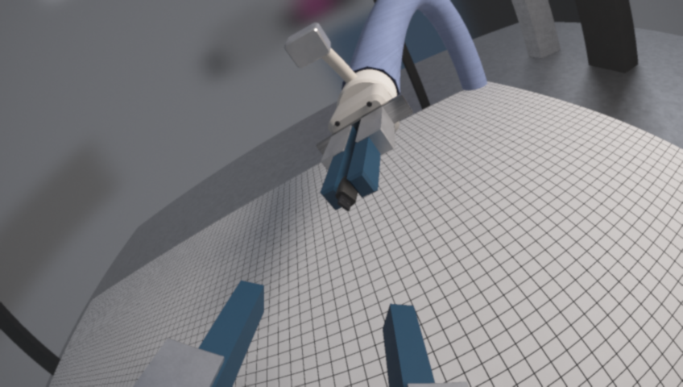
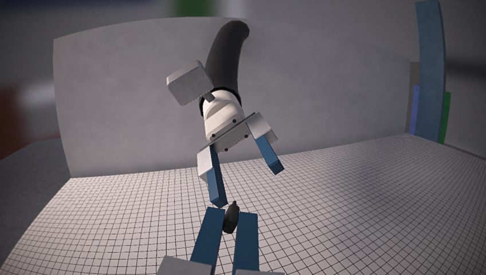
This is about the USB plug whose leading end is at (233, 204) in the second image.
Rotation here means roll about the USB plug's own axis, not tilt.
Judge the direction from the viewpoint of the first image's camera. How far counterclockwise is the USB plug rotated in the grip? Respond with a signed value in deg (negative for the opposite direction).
15

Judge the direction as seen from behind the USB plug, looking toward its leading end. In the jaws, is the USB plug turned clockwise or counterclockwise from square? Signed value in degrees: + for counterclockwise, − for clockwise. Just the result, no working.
-15
